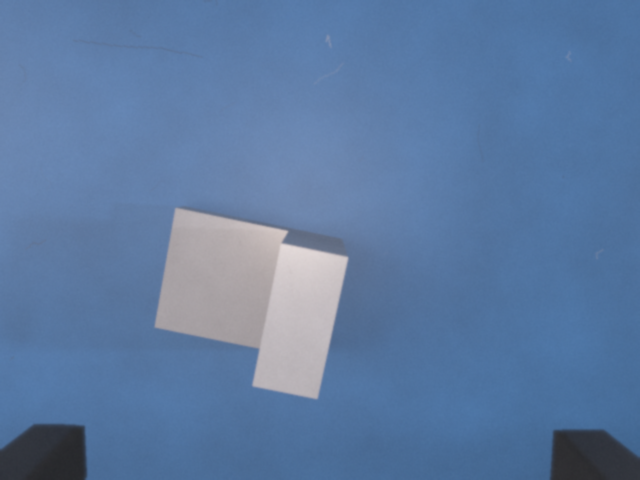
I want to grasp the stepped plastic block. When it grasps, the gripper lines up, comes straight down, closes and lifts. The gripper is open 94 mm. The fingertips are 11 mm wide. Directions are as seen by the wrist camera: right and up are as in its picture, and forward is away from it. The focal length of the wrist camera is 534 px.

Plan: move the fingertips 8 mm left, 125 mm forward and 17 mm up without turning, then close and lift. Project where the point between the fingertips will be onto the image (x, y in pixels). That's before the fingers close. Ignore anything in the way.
(301, 299)

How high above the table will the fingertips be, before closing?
30 mm

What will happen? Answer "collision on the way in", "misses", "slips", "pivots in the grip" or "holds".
holds
